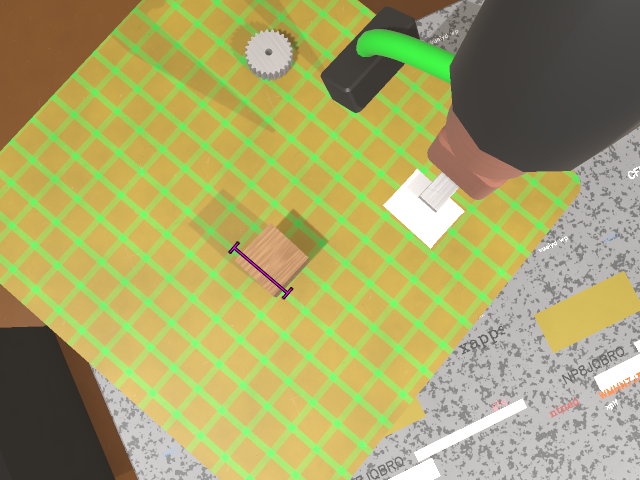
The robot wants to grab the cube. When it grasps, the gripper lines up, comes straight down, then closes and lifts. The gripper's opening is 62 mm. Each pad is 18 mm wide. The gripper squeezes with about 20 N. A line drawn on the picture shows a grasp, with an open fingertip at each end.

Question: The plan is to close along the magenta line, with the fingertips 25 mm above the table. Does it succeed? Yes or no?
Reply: Yes
